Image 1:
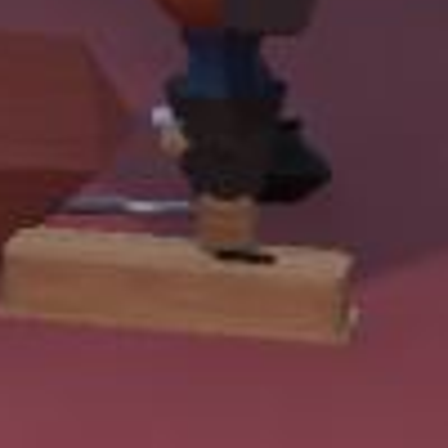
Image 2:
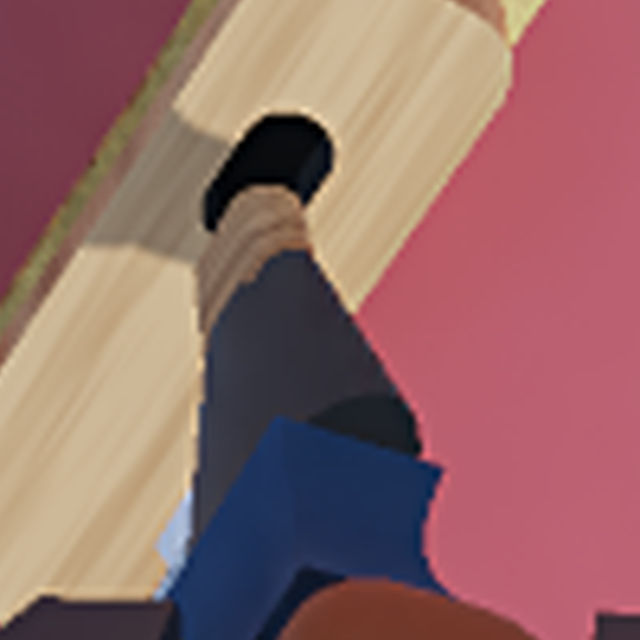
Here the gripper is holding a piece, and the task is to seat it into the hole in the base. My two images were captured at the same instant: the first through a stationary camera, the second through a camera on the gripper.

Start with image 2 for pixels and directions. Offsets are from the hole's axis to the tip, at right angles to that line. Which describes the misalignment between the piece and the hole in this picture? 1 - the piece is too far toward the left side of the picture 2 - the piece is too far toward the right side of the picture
1
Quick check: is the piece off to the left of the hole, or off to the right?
It's off to the left.
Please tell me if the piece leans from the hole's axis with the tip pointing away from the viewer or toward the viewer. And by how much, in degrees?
toward, 5°
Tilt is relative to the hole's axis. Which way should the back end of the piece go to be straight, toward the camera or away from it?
Toward the camera, by 5°.
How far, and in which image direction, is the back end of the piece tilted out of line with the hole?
10° to the right
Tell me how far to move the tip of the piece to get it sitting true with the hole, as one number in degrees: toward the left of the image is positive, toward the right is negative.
-10°
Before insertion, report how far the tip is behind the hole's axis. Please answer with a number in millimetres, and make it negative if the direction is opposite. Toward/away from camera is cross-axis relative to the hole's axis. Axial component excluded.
+3
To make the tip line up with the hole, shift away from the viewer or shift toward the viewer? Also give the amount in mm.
toward, 3 mm
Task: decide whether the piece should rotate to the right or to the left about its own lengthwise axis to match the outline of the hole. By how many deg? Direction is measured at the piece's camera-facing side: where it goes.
right, 3°
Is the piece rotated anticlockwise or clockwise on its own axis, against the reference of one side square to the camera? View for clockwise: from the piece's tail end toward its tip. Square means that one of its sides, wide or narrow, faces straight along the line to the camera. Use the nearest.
clockwise
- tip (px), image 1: (227, 239)
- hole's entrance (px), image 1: (245, 257)
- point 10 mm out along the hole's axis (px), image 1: (247, 203)
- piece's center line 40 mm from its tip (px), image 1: (224, 34)
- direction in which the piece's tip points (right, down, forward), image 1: [-0.01, 0.89, 0.46]
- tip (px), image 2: (248, 242)
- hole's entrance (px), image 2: (267, 182)
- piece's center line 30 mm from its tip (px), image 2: (298, 535)
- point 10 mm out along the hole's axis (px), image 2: (257, 248)
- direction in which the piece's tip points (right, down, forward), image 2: [-0.26, -0.46, 0.85]
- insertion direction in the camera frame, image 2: [-0.11, -0.35, 0.93]
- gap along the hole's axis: 3 mm
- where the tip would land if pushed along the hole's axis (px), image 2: (251, 221)
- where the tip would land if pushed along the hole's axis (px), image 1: (226, 256)
